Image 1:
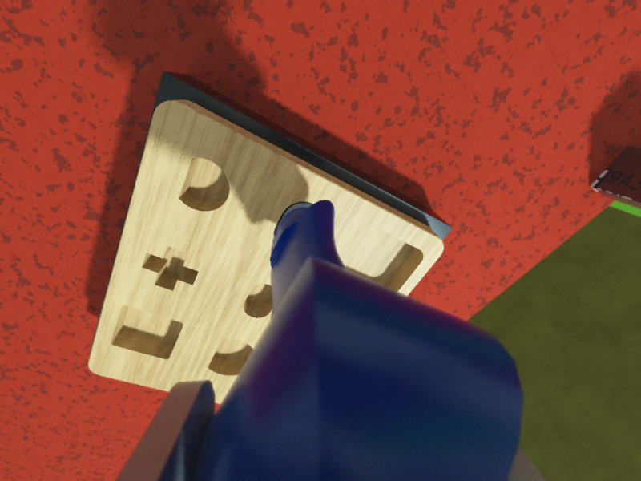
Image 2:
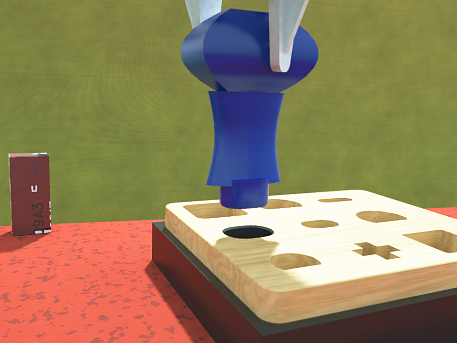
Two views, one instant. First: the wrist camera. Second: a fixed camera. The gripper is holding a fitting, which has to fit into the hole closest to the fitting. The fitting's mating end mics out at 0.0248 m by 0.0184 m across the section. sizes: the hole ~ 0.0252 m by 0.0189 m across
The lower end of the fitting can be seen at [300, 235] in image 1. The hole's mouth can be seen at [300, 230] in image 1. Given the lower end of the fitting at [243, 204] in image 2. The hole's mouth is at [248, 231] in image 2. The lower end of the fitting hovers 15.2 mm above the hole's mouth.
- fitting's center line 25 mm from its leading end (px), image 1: [302, 271]
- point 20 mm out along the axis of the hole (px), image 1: [300, 253]
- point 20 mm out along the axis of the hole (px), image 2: [250, 193]
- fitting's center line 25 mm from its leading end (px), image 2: [245, 154]
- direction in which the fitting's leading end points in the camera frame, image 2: [-0.03, 0.99, 0.16]
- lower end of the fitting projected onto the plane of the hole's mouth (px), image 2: [242, 233]
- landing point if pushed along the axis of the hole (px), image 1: [300, 219]
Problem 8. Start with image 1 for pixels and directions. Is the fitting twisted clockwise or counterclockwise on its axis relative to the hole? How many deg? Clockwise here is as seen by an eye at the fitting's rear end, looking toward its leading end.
0°
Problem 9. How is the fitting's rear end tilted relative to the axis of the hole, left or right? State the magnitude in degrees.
0°
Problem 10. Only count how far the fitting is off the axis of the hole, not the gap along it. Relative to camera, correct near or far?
Far
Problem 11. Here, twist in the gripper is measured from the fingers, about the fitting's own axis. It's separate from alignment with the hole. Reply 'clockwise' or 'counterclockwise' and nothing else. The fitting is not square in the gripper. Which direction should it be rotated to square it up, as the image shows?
counterclockwise
